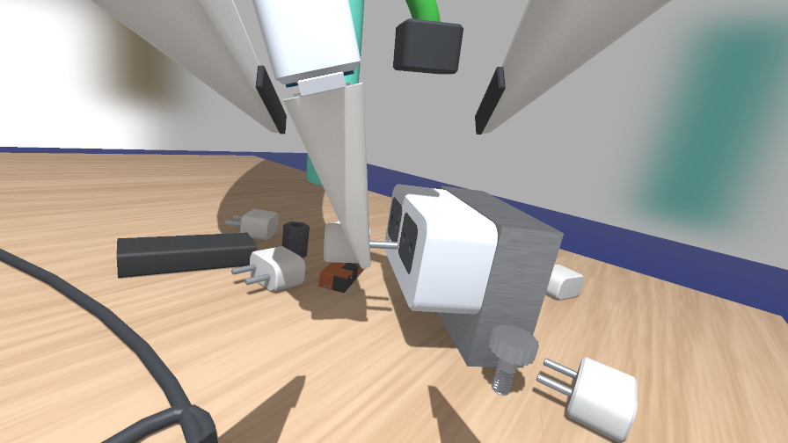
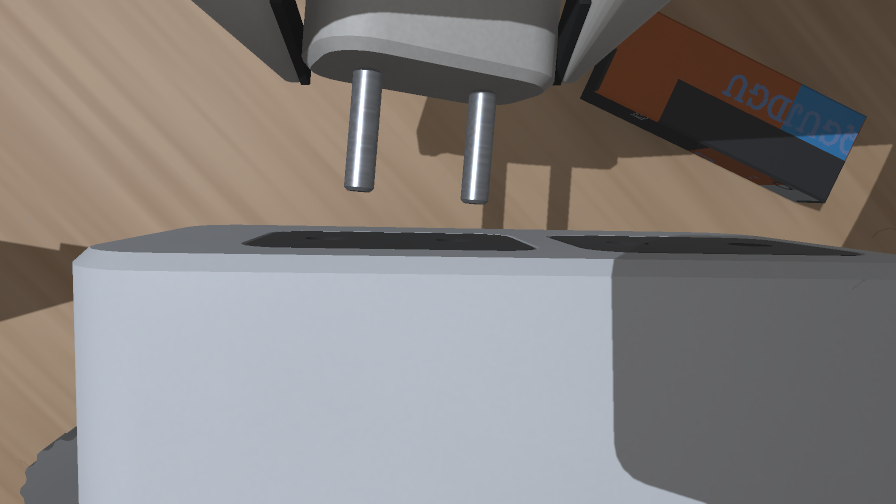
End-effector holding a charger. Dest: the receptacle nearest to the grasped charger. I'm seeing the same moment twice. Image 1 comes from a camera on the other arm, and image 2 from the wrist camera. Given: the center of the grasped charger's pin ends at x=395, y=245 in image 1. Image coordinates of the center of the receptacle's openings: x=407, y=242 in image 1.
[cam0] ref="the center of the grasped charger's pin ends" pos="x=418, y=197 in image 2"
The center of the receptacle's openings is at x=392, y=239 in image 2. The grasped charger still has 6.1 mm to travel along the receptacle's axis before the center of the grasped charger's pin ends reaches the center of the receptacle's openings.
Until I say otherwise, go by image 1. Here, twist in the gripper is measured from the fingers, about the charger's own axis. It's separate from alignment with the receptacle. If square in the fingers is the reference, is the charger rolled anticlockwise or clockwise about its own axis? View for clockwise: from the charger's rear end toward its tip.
Anticlockwise
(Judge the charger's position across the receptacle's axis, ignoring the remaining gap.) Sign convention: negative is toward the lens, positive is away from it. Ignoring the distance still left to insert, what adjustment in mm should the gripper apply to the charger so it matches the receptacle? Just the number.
-5.1
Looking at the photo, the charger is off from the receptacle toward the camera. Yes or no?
No
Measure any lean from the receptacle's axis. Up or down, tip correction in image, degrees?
Down 2°
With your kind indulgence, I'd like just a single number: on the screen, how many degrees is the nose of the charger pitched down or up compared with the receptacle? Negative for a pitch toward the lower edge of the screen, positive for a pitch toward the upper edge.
+2°
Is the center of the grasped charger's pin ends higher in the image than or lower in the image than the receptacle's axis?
Lower
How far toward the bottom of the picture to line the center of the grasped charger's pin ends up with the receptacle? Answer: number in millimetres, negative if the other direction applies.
-2.9
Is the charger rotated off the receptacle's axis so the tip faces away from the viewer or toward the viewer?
Toward
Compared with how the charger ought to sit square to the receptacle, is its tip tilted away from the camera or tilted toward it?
Toward it
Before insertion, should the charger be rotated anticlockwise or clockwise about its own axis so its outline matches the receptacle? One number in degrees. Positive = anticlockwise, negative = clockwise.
-20
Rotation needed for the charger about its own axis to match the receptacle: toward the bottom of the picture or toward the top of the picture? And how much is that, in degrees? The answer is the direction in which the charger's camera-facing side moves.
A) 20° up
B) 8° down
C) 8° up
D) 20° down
D
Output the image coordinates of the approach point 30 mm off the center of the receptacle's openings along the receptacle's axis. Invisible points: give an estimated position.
x=359, y=237
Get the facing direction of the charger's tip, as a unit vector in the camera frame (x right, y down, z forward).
[0.99, 0.05, 0.11]
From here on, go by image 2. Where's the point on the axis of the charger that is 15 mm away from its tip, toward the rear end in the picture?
x=426, y=99
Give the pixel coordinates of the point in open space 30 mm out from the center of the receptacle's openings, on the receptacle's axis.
x=395, y=29
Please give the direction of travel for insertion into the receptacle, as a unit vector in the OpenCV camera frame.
[-0.02, 1.00, 0.08]
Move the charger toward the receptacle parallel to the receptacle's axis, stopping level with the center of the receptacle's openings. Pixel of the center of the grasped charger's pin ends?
x=417, y=237
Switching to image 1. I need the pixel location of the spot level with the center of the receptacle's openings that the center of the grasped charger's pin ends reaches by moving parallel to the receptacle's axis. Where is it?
x=404, y=246
